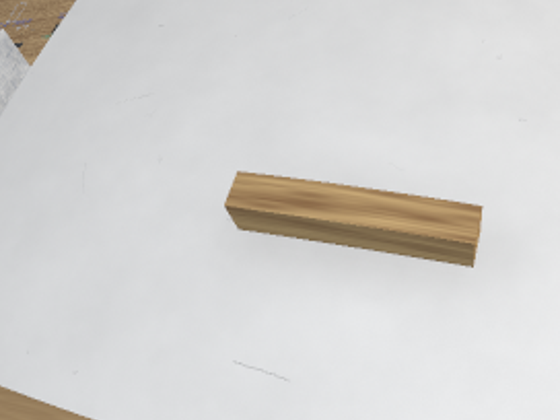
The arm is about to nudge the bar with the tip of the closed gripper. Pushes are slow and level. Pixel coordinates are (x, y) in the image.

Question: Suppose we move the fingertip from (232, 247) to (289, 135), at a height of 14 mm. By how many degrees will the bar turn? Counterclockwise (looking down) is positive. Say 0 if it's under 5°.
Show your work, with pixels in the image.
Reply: In the image, it goes mostly up.
The center of mass is at (352, 217).
The push's line passes left of the center of mass.
Pushing up, left of the center of mass, turns it clockwise.
Answer: -42
